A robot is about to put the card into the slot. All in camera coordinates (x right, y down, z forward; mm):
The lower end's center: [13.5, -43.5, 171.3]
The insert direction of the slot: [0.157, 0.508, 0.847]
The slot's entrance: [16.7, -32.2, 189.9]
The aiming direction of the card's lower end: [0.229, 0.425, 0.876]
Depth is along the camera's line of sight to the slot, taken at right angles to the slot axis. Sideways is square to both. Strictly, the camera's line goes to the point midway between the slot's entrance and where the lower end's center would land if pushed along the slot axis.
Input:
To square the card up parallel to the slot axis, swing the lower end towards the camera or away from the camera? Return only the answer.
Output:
Towards
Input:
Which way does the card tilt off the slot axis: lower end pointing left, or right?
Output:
Right
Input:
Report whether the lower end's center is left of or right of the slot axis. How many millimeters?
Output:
Right, 0.3 mm
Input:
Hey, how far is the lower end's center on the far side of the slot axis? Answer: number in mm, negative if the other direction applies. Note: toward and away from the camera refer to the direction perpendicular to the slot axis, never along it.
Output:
+0.1
